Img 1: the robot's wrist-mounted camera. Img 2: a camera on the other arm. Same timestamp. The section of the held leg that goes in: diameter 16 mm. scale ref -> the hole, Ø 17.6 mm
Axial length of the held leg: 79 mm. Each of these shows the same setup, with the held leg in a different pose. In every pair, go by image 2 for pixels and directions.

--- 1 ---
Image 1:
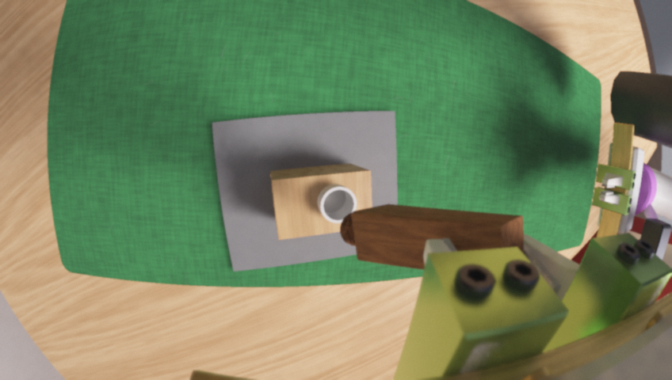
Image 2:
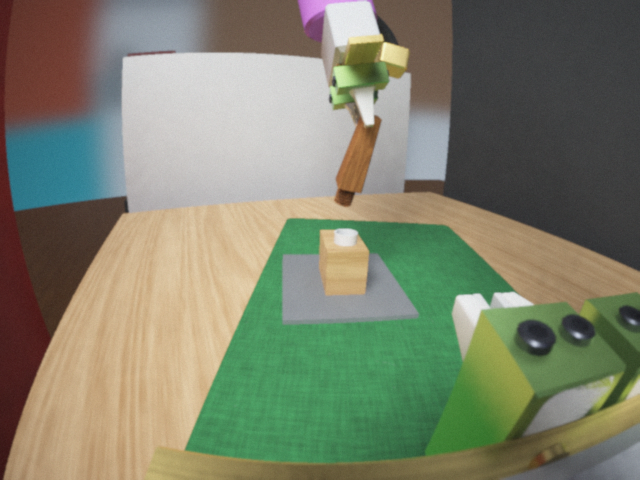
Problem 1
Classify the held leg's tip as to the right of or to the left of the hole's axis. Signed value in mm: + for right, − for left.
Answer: -4.7
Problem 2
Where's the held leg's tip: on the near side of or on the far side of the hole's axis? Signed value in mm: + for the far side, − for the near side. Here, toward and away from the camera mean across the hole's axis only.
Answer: -0.6
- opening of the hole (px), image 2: (346, 232)
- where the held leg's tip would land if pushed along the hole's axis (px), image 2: (340, 232)
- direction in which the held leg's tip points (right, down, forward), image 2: [-0.26, 0.80, 0.54]

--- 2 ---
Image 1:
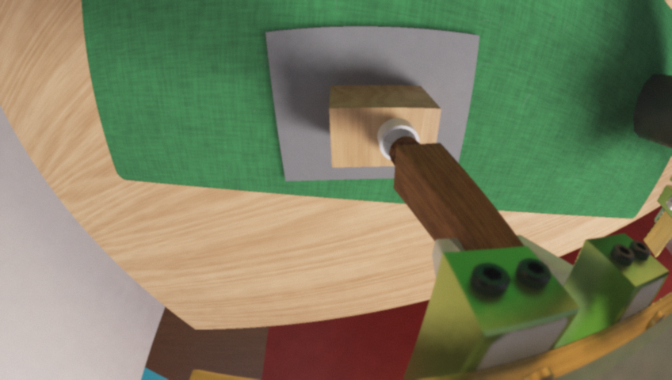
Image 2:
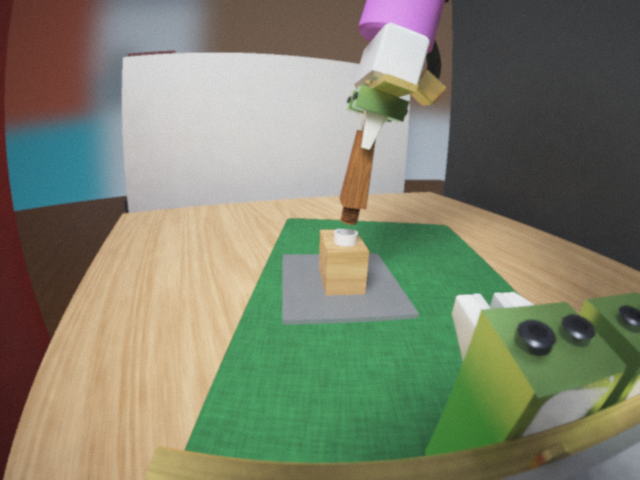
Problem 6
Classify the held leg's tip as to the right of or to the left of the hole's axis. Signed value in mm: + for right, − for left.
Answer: 1.8
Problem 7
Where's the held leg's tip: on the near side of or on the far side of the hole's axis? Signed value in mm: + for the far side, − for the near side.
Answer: 0.3
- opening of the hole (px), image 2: (346, 232)
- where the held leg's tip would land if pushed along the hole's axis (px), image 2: (348, 232)
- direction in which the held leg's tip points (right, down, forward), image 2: [-0.15, 0.88, 0.45]

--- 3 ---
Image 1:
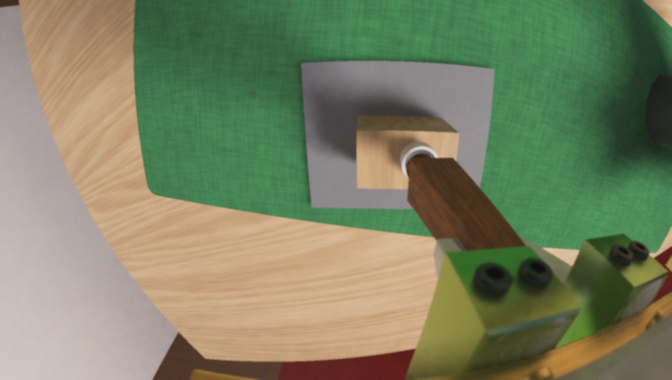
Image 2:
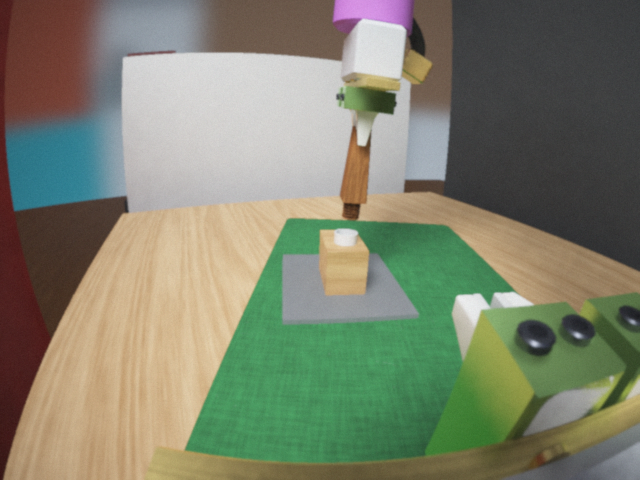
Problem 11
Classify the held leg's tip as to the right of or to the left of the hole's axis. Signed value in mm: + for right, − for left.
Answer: 2.8
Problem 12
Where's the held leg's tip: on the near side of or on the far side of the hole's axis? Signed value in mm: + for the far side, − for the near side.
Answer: 3.3
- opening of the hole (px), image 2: (346, 232)
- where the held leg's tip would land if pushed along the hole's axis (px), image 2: (349, 231)
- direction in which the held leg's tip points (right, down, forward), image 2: [-0.09, 0.90, 0.42]

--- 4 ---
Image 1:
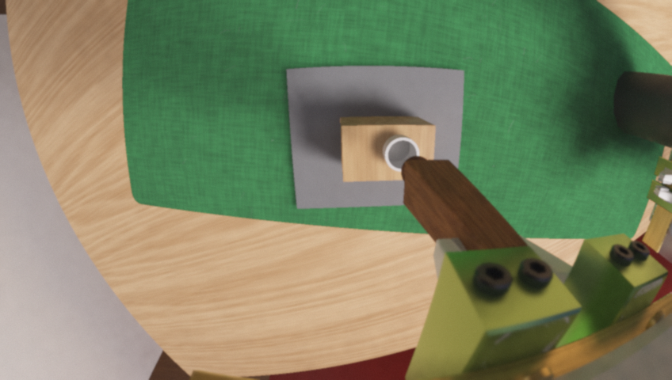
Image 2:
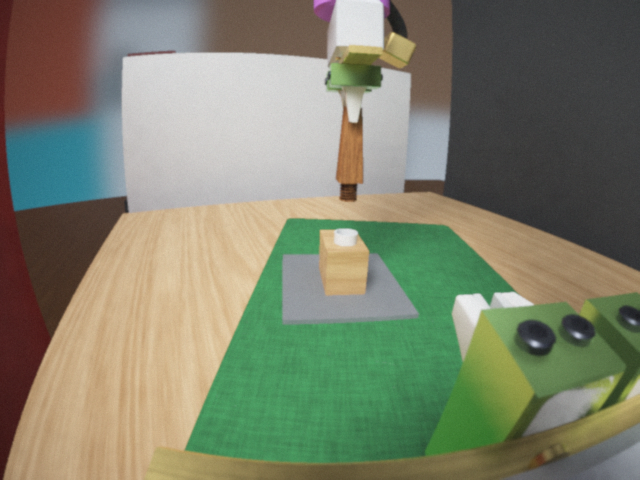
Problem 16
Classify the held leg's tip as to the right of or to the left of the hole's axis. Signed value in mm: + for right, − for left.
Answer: 0.0
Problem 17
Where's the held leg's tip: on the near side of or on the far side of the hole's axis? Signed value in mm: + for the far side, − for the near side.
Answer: 0.0
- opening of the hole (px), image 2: (346, 232)
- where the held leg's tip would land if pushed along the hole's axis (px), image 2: (346, 232)
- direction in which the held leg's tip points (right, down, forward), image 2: [-0.03, 0.93, 0.37]

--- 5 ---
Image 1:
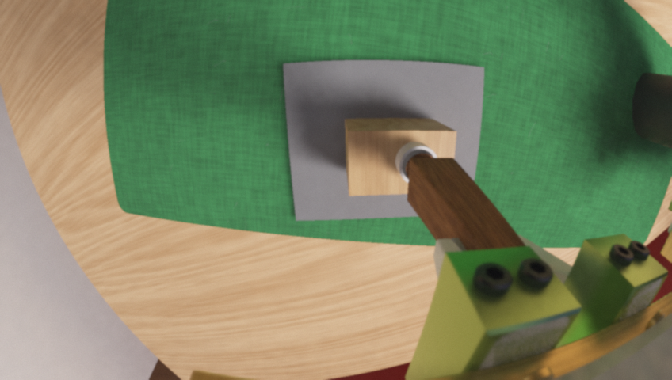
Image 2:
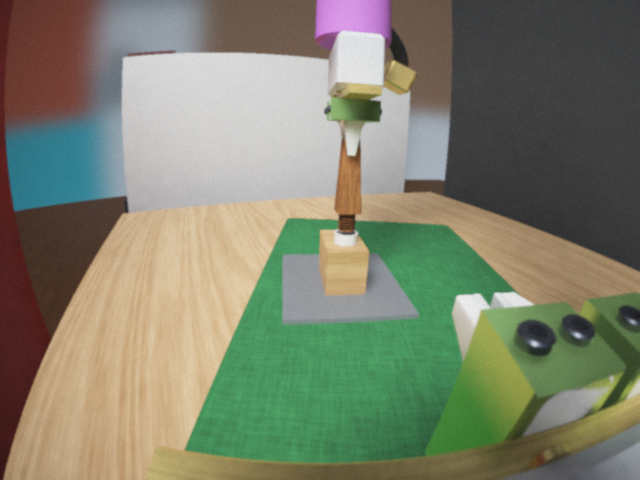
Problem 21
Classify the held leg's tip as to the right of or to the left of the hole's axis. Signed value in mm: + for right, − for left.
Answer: 0.0
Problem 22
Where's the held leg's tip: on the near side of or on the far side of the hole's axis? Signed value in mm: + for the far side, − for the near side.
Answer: 0.0
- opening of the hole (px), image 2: (346, 232)
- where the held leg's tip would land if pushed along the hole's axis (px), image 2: (346, 232)
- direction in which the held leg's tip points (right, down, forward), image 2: [-0.03, 0.94, 0.33]

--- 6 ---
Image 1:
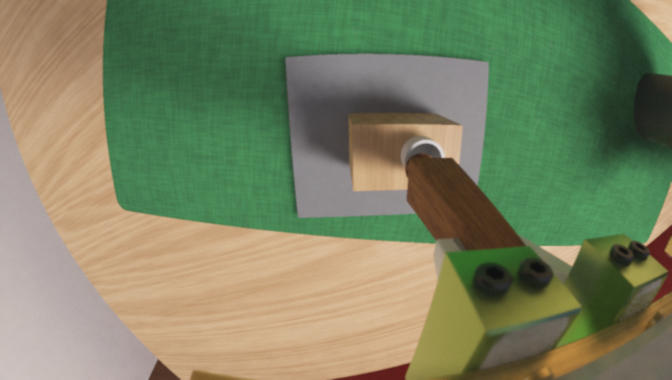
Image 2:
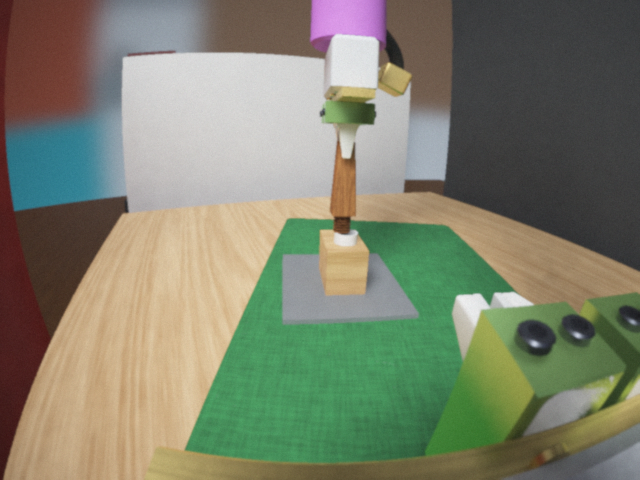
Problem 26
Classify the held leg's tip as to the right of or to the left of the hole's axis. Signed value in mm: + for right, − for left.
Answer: -4.2
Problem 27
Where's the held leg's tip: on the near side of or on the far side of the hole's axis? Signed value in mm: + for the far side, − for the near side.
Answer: 1.8
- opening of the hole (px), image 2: (346, 232)
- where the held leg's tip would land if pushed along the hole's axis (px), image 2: (341, 231)
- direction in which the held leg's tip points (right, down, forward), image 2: [-0.03, 0.94, 0.34]
